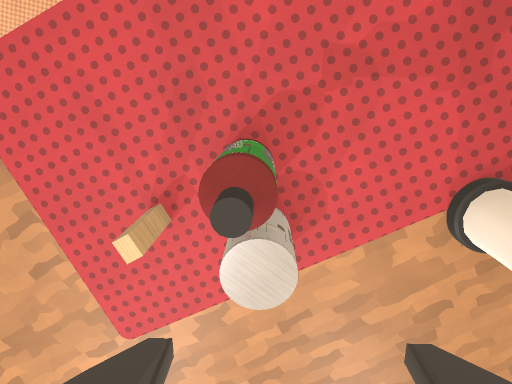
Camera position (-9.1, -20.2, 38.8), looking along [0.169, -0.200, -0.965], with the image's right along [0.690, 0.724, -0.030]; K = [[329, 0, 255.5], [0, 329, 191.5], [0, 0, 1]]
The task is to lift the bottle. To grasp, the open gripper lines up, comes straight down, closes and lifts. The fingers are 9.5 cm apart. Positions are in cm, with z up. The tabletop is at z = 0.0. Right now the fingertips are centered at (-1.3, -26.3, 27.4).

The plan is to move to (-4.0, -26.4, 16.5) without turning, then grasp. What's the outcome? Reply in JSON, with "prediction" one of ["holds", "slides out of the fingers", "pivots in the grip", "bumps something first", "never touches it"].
{"prediction": "holds"}

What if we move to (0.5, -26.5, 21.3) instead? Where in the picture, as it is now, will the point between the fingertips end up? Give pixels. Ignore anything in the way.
(299, 298)

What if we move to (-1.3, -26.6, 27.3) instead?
(281, 352)
